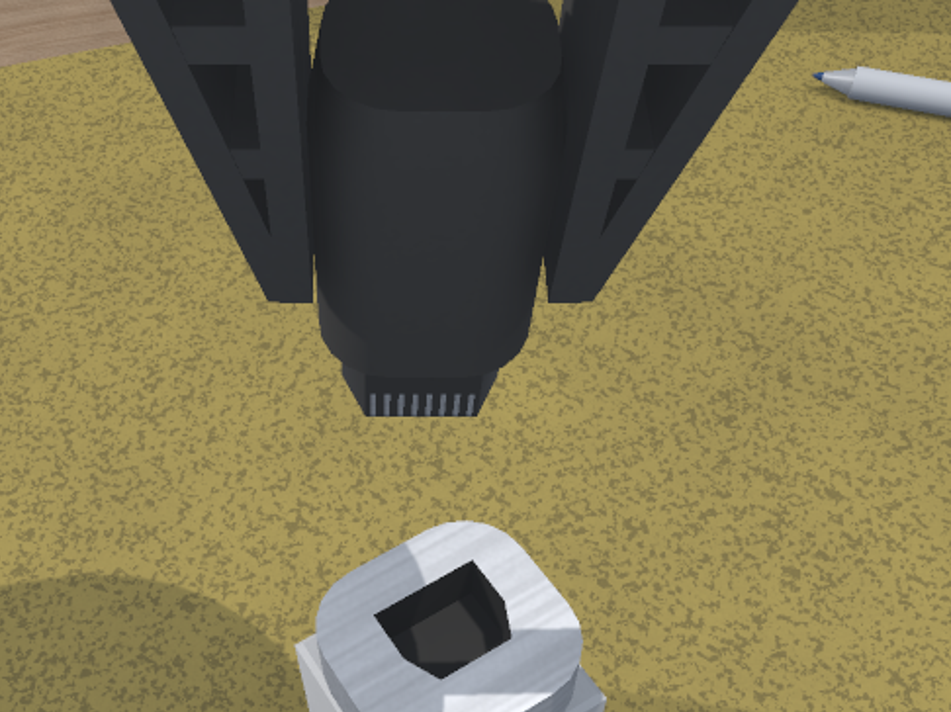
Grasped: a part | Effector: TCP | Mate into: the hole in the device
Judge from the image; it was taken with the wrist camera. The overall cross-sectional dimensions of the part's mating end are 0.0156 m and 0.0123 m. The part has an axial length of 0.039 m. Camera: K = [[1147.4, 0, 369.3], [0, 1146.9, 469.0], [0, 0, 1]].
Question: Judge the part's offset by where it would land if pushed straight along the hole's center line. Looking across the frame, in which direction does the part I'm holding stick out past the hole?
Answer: To the left.
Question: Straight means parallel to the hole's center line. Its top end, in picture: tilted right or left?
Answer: right
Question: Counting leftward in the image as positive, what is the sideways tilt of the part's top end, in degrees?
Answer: -3°
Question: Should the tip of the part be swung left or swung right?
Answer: It should be swung right.
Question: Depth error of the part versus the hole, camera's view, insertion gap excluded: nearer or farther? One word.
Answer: farther
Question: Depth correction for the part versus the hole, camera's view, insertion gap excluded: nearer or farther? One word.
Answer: nearer
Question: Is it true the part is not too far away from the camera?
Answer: No
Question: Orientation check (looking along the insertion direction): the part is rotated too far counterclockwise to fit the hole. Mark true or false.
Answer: False
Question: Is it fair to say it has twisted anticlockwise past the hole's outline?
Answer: No
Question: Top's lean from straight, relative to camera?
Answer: 5° toward the camera.
